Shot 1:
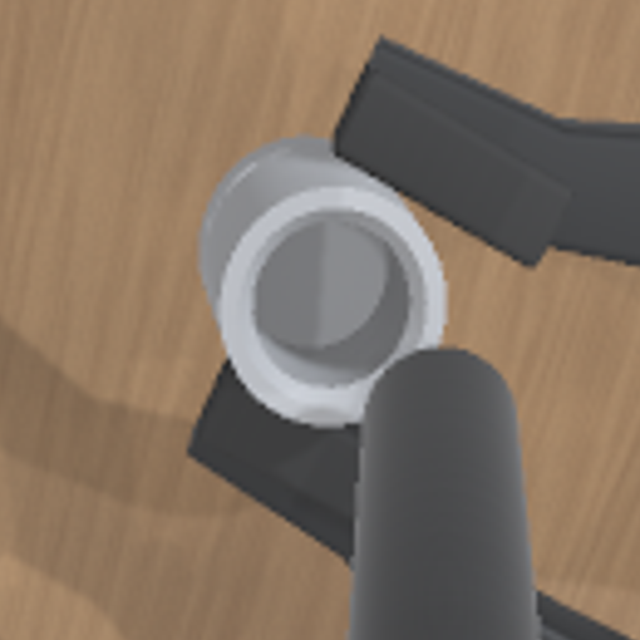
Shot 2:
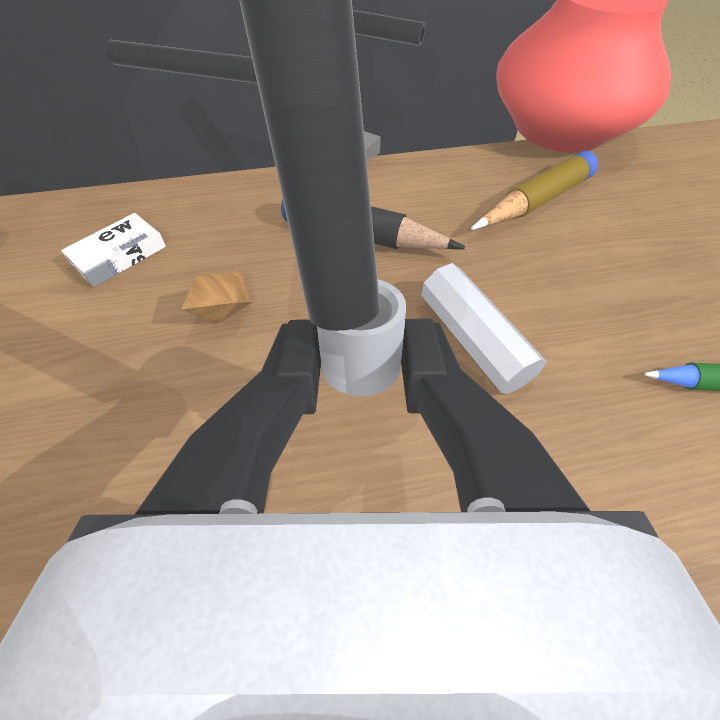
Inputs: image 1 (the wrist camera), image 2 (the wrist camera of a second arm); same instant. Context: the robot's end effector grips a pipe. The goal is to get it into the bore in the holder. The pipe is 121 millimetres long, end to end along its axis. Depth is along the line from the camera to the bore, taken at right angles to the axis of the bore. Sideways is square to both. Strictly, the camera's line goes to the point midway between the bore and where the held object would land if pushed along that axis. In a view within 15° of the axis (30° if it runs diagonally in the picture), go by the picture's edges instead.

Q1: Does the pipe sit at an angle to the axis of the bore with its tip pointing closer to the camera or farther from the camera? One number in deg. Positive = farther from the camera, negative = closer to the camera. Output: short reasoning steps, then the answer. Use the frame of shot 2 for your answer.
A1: If it were straight, the pipe would be seen about 50° from end-on
It's seen about 58° from end-on
Its rear end leans 58 - 50 = 8° farther from the camera, so its tip points closer to the camera
Answer: -8
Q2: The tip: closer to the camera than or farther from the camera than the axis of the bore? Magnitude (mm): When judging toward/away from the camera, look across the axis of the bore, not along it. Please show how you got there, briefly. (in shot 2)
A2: Shot 2: tip at (344, 309), bore at (360, 304)
Shot 1: tip at (439, 426), bore at (333, 310)
Let g be the gap along the axis, d the offset away from shot 2's camera, and s the offset to the right in shot 2
s ≈ -3.8 mm
In shot 2 it looks -1.1 mm out along the axis: 0.77 g + 0.64 d + 0.01 s = -1.1
In shot 1 it looks 14.2 mm out along the axis: 0.29 g - 0.78 d - 0.55 s = 14.2
Solving: g = 8.8 mm, d = -12.3 mm
Answer: 12.3 mm closer
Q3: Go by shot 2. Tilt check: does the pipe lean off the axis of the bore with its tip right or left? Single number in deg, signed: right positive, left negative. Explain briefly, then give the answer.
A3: Tip at (344, 309)
30 mm back along its center line: (320, 157)
If it were straight, that would be at (337, 165)
The difference has a component of 17.9 px left
At about 6.13 px/mm, that's 17.9 / 6.13 = 2.9 mm
Its rear end leans asin(2.9 / 30) = 6° that way, so its tip points right
Answer: +6
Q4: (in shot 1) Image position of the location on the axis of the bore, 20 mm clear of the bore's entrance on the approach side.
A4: (365, 372)
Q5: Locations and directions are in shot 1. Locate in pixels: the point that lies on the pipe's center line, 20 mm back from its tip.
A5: (441, 503)
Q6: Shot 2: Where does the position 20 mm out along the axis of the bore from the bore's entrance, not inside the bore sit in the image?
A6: (360, 231)
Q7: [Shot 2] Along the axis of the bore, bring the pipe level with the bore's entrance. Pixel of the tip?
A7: (345, 339)
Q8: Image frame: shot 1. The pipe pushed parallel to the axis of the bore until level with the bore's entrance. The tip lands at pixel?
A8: (423, 398)
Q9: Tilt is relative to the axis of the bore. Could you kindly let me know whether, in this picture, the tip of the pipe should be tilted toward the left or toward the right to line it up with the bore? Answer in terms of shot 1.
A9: The tip should be tilted toward the left.
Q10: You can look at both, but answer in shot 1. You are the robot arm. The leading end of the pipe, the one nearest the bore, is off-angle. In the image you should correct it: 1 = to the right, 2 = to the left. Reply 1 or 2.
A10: 2
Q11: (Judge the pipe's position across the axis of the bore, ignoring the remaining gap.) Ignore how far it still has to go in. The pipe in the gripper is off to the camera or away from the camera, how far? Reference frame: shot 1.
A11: Away from the camera, 12.2 mm.
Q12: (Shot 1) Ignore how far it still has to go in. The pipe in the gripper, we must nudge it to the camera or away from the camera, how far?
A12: To the camera, 12.2 mm.
